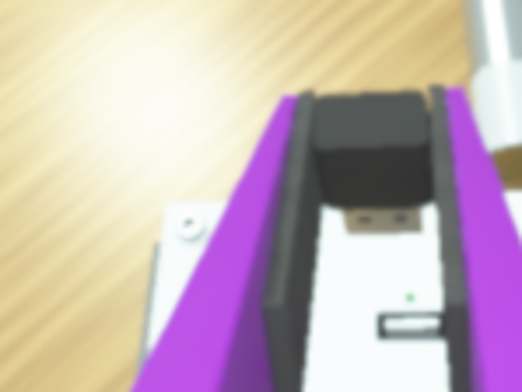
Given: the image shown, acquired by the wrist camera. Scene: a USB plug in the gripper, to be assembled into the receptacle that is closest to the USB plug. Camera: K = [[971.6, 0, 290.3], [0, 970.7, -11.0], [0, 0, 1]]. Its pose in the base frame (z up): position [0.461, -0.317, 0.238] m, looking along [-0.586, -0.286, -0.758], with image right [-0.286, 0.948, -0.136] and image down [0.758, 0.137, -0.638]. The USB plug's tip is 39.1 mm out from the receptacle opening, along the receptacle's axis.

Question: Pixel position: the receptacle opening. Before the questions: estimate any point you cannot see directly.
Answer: (411, 326)

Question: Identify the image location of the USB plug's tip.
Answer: (384, 222)

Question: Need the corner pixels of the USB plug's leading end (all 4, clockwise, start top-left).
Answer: (345, 210), (423, 208), (425, 235), (345, 237)

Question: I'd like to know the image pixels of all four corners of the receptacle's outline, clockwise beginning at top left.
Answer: (376, 313), (445, 312), (447, 339), (377, 340)

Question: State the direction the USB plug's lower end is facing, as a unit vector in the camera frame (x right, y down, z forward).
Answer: [0.14, 0.64, 0.76]

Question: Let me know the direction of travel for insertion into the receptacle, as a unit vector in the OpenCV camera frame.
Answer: [0.14, 0.64, 0.76]

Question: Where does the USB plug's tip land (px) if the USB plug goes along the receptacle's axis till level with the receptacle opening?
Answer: (398, 320)

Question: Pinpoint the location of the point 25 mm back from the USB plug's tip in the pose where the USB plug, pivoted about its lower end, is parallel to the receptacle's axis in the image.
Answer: (372, 136)

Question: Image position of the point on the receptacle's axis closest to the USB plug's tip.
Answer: (400, 229)

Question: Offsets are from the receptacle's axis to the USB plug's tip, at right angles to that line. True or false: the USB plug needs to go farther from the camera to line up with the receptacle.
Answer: False

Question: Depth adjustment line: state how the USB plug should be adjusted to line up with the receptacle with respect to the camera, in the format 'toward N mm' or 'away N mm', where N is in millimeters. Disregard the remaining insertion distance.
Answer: toward 1.3 mm

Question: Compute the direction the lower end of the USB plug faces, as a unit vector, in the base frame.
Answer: [0.00, 0.00, -1.00]

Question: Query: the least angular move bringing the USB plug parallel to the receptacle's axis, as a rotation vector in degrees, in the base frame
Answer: [0, 0, 0]

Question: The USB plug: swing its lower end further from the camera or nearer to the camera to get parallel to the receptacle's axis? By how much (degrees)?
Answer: 0 degrees

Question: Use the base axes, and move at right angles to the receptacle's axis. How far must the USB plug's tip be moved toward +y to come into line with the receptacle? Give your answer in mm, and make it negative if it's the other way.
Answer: +2.6

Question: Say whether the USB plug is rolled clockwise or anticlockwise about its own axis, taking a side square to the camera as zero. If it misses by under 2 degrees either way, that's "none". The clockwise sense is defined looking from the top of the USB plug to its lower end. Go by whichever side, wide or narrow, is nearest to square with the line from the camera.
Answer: clockwise
